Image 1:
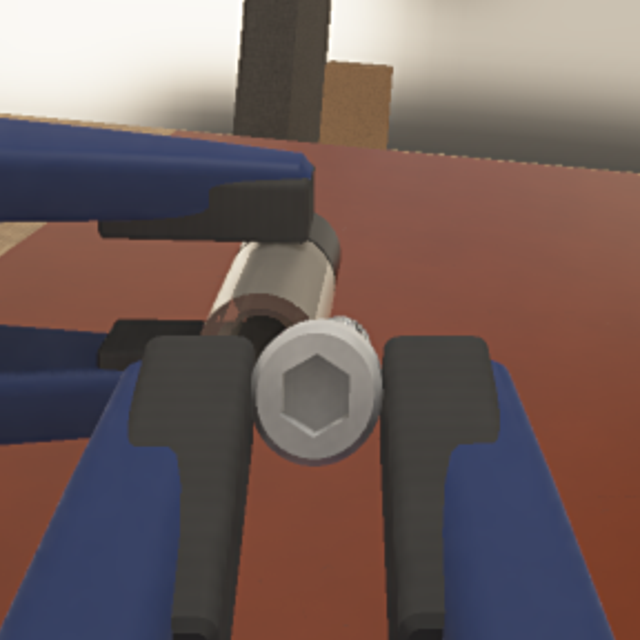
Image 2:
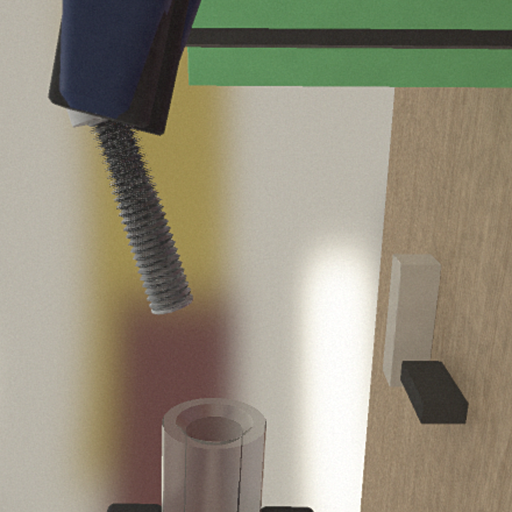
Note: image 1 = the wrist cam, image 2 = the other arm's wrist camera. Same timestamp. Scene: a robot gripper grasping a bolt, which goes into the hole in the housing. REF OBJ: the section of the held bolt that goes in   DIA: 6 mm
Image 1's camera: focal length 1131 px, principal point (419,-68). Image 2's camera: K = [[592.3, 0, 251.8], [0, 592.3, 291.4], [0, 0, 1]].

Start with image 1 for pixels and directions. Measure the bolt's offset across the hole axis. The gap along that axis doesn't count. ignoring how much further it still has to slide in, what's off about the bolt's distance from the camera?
it's too close
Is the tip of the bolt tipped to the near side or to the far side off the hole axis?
Far side
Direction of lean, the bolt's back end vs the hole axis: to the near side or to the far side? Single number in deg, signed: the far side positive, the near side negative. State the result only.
-18
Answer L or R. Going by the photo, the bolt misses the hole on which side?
R
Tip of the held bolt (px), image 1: (339,348)
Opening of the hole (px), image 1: (259,353)
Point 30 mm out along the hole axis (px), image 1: (204,522)
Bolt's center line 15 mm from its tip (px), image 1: (328,369)
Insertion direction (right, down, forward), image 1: [0.00, -0.07, 1.00]
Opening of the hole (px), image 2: (214,421)
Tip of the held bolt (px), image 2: (172,306)
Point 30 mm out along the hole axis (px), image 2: (223,177)
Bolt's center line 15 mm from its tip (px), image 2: (136,197)
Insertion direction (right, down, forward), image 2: [-0.05, 0.96, 0.28]
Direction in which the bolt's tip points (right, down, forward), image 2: [0.27, 0.92, 0.27]
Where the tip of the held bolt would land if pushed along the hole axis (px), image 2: (171,388)
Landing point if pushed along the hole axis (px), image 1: (347,298)
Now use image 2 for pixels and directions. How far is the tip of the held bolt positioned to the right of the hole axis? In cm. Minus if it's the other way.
-0.57
